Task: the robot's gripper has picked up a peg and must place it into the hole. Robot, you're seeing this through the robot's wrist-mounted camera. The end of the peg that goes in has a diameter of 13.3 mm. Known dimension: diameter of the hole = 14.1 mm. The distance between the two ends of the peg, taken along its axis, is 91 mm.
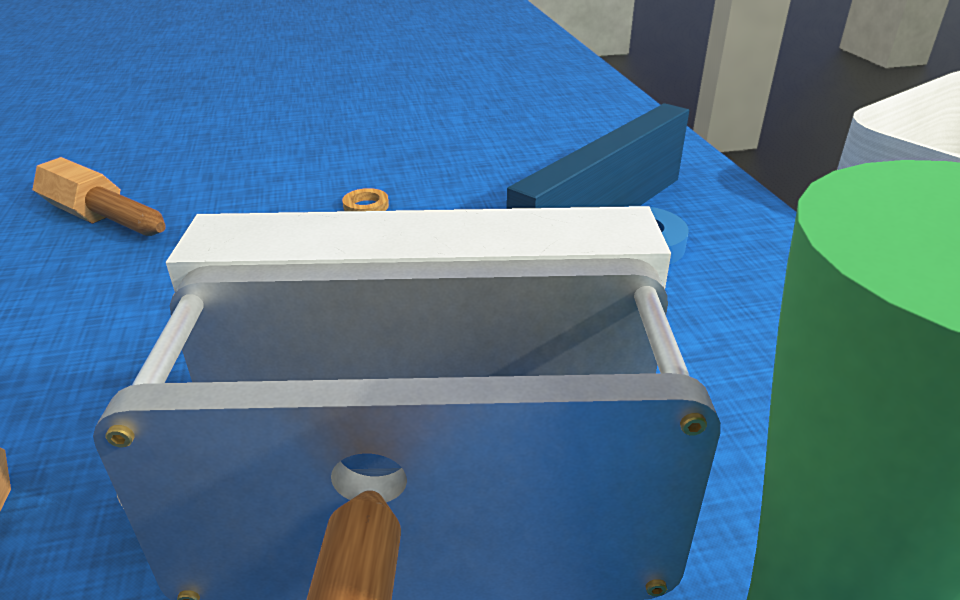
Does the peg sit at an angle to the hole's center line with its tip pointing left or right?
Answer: right
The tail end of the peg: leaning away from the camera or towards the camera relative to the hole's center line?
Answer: towards
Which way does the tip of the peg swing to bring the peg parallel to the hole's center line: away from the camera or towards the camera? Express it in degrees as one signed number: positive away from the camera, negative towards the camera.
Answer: -10.8
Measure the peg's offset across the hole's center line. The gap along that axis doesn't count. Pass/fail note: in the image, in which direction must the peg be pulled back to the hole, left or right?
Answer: Left
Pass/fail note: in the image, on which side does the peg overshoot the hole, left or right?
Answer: Right
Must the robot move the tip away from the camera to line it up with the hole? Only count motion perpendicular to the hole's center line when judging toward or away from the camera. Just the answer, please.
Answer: no
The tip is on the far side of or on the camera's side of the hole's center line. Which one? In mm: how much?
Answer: 5 mm to the far side
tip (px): [370, 501]
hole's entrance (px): [369, 479]
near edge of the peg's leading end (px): [372, 490]
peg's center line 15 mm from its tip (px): [358, 559]
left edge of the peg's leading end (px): [357, 499]
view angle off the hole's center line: 49.5 degrees
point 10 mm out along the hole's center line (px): [362, 524]
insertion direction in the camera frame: [-0.02, -0.57, 0.82]
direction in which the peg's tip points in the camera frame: [0.00, -0.40, 0.92]
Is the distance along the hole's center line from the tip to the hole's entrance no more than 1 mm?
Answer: yes
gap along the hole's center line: 1 mm
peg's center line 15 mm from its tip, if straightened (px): [361, 570]
